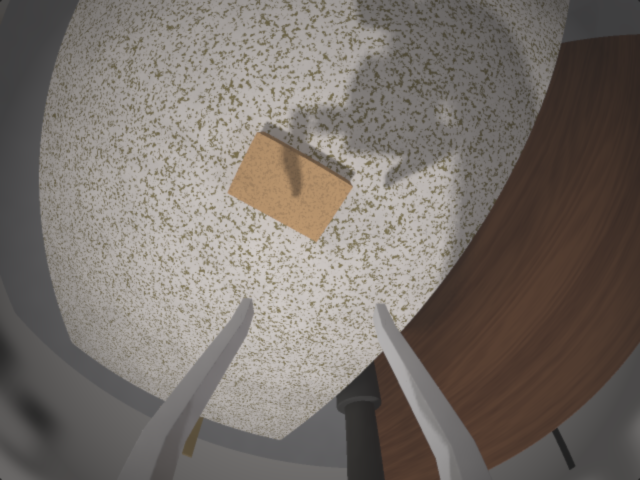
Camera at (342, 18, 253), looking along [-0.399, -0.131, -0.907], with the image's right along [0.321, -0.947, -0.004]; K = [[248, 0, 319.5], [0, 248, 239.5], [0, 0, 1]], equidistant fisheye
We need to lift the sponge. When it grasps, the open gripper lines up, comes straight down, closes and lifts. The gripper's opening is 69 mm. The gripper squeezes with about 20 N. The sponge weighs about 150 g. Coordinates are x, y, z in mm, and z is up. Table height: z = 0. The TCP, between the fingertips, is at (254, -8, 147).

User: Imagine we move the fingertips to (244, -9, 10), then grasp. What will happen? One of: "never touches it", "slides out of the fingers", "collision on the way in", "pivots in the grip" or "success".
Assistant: slides out of the fingers
